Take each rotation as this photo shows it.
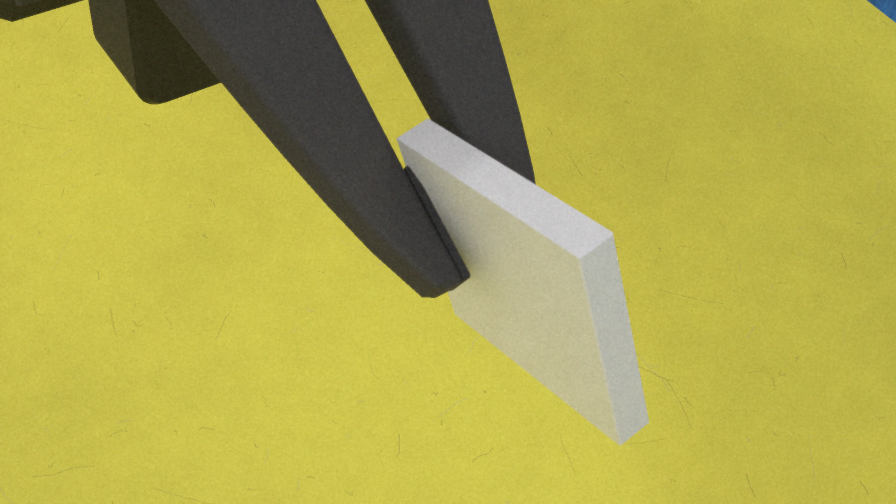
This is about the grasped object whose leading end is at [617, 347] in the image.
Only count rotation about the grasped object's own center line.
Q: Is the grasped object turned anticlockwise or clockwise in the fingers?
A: Anticlockwise
